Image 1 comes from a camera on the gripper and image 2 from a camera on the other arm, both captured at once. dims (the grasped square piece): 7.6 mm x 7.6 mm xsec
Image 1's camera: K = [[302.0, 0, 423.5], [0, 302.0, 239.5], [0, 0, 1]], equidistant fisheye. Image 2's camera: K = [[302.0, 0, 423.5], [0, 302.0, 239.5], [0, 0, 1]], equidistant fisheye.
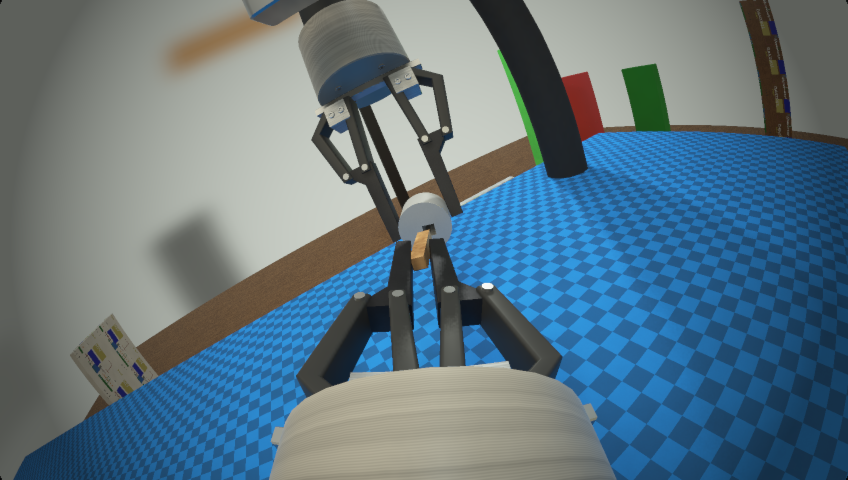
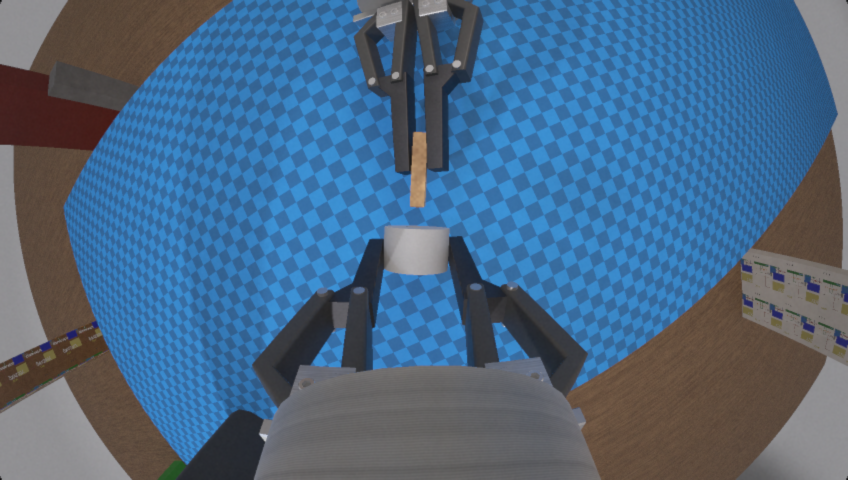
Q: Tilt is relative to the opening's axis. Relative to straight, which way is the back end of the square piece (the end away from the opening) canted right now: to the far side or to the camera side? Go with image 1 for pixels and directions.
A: Camera side

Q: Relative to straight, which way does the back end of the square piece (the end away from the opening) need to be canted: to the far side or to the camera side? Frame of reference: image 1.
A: Far side

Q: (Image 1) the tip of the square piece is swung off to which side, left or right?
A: right

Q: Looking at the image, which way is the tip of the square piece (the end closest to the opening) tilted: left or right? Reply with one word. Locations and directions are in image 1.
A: right

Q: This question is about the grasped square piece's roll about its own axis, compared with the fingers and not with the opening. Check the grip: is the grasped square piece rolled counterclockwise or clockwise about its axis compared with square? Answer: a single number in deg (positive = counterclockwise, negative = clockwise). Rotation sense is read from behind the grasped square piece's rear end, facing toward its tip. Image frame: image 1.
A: 14

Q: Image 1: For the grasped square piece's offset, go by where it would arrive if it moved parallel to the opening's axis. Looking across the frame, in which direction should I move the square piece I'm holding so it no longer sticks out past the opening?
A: To the right.

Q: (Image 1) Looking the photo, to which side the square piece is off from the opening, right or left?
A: Left

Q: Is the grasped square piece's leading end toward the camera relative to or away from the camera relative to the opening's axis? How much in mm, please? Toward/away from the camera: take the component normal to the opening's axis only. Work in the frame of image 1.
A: 0 mm
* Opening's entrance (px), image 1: (429, 230)
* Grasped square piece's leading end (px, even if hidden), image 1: (425, 236)
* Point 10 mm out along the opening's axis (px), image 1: (429, 236)
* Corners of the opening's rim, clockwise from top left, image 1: (421, 226), (433, 223), (436, 234), (424, 237)
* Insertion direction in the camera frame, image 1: [0.03, -0.42, 0.91]
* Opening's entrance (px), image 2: (413, 226)
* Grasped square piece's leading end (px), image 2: (417, 206)
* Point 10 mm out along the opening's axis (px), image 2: (414, 208)
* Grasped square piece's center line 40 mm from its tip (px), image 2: (421, 133)
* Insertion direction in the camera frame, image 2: [-0.04, 1.00, 0.09]
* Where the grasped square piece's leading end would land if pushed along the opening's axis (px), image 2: (416, 227)
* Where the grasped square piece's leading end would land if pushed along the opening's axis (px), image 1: (425, 229)

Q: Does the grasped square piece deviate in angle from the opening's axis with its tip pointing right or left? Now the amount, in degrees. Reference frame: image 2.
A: Left, 1°
